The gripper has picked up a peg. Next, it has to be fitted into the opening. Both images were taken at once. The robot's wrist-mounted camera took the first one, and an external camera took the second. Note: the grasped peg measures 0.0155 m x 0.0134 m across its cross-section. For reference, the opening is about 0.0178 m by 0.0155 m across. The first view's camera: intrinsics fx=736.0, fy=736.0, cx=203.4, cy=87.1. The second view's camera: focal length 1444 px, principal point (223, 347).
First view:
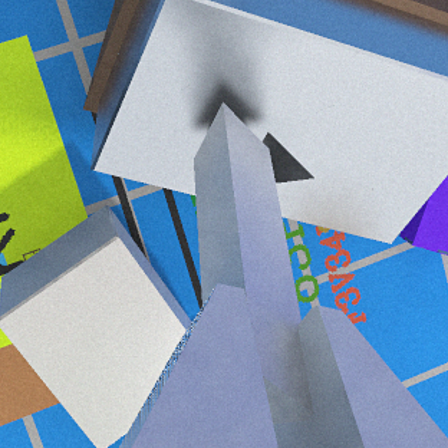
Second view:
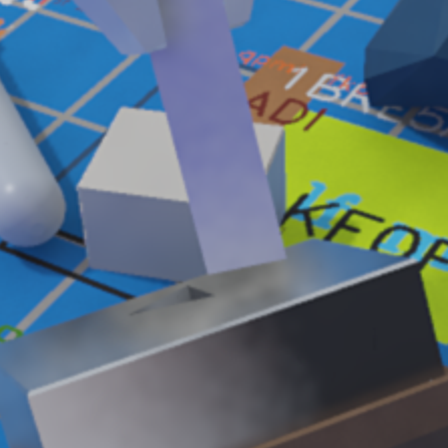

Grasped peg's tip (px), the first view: (228, 137)
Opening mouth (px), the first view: (272, 166)
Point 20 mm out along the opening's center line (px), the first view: (283, 239)
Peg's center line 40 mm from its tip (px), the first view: (249, 303)
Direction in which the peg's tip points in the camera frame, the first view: [-0.05, -0.59, 0.81]
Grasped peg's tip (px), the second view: (250, 260)
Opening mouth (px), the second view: (177, 298)
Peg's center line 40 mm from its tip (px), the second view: (198, 54)
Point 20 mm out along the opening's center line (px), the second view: (149, 199)
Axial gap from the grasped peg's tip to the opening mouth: 4.2 mm
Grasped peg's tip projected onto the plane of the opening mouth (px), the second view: (256, 280)
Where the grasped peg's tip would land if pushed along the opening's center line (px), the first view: (227, 123)
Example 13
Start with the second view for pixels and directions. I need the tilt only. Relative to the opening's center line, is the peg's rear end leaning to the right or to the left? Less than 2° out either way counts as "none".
none
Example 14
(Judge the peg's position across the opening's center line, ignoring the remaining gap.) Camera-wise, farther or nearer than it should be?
Nearer
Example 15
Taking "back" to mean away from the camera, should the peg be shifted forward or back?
back
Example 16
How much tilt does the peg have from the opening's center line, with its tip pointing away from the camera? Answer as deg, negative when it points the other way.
2.3
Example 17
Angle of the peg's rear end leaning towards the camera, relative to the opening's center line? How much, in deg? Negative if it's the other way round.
2.3
